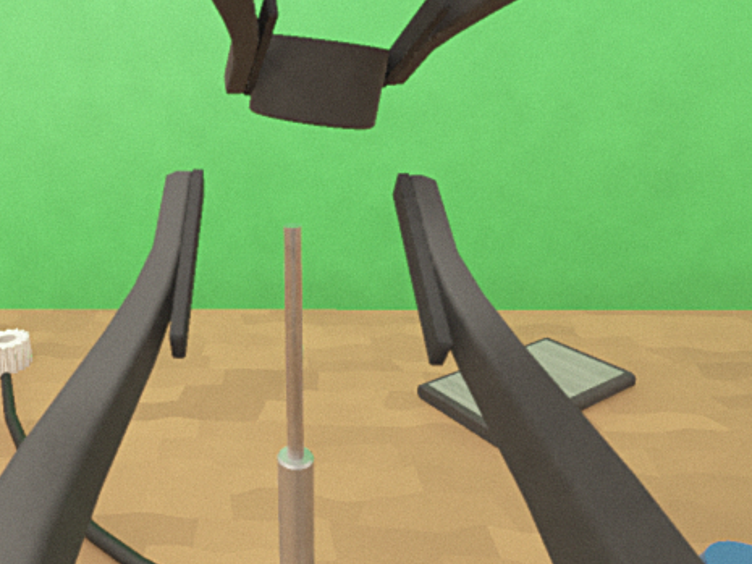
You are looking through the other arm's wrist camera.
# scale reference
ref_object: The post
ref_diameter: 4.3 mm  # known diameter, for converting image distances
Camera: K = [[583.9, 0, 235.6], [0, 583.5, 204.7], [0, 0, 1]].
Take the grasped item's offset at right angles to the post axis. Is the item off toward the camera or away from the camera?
away from the camera
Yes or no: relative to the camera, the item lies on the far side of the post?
Yes
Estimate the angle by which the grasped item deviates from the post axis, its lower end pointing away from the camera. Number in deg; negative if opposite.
0
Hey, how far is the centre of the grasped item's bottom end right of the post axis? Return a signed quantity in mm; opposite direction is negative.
4.6
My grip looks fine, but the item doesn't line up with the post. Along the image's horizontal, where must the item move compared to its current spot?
To the left of it.
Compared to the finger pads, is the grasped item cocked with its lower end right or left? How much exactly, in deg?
10° left
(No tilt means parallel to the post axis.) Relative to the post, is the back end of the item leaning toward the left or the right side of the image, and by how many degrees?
Toward the right side, 9 degrees
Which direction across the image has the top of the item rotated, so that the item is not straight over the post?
Right
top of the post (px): (292, 225)
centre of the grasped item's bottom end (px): (310, 119)
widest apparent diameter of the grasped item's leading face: 127 px
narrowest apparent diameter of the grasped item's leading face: 12 px
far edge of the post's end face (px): (292, 223)
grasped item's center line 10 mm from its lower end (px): (317, 77)
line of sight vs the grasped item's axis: 85°
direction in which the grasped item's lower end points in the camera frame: [-0.13, 0.96, 0.25]
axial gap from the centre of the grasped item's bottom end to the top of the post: 24.1 mm
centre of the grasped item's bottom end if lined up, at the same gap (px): (291, 123)
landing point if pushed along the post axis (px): (311, 215)
